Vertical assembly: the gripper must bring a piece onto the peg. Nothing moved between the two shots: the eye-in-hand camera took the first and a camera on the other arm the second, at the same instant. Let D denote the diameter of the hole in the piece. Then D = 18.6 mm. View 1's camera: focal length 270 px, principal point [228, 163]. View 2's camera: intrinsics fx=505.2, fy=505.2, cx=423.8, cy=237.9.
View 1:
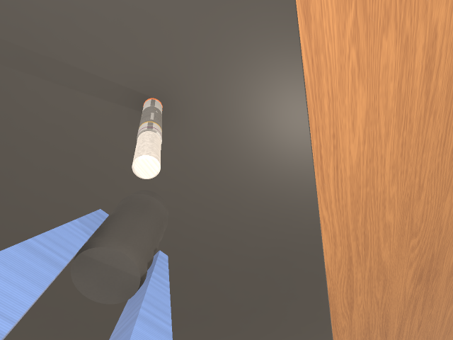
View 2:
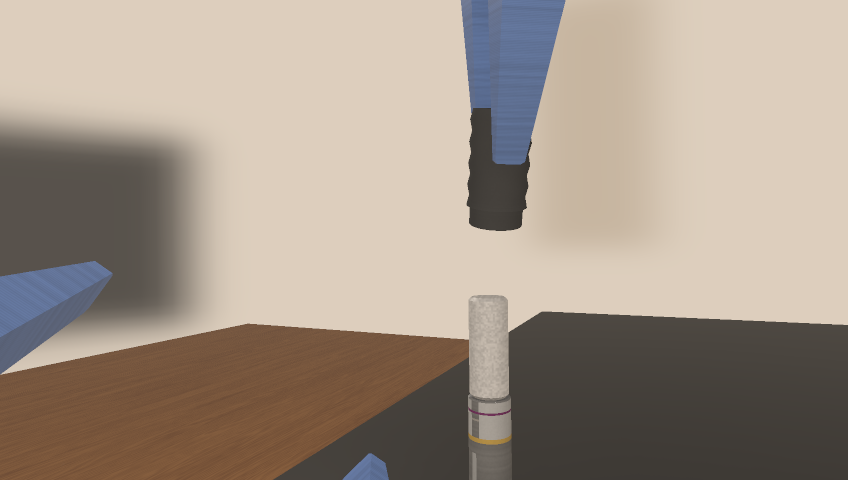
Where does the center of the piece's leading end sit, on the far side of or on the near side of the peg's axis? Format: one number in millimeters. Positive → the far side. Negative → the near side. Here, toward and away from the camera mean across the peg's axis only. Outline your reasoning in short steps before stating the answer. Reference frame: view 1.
View 1: leading end at [146, 210], peg at [146, 168]
View 2: leading end at [495, 224], peg at [487, 296]
Let g be the gap along the axis, d the offset away from view 1's camera, and s the offset to the right in view 1
s ≈ 2.3 mm
In view 1 it looks 22.2 mm out along the axis: 0.49 g + 0.87 d - 0.01 s = 22.2
In view 2 it looks 32.5 mm out along the axis: 0.99 g + 0.08 d + 0.08 s = 32.5
Solving: g = 32.0 mm, d = 7.5 mm
So: 7.5
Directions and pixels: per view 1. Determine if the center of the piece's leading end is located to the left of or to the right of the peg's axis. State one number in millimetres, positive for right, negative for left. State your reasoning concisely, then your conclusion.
Leading end at [146, 210], peg at [146, 168]
Gap along the axis ≈ 31.9 mm
Pushed straight on, it lands at [149, 179]
Its miss has a component of 3.8 px right
Scale that way ≈ 1.65 px/mm
Offset = 3.8 / 1.65 = 2.3 mm
So: 2.3
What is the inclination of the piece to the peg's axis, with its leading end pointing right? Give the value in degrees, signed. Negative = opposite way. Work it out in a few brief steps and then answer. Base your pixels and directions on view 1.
Leading end at [146, 210]
50 mm back along its center line: [106, 275]
If it were straight, that would be at [139, 291]
The difference has a component of 34.4 px left
At about 2.87 px/mm, that's 34.4 / 2.87 = 12.0 mm
Its tail end leans asin(12.0 / 50) = 14° that way, so its leading end points right
So: 14
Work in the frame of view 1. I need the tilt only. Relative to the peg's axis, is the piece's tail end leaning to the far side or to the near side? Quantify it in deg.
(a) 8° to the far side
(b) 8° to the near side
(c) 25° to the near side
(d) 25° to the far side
b
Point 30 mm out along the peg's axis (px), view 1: [143, 196]
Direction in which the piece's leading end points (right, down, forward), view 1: [0.00, -0.31, 0.95]
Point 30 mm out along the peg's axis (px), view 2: [486, 228]
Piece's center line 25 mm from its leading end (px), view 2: [498, 169]
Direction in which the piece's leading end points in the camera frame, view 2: [-0.02, 0.96, 0.27]
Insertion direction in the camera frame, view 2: [0.01, 1.00, -0.01]
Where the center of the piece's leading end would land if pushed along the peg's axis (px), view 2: [496, 294]
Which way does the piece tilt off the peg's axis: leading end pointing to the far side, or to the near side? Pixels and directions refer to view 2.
Far side
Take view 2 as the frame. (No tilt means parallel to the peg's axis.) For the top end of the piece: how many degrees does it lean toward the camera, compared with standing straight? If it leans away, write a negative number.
+16°
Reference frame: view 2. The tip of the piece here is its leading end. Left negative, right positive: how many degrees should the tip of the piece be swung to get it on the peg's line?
4°
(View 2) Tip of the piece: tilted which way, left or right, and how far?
4° to the left
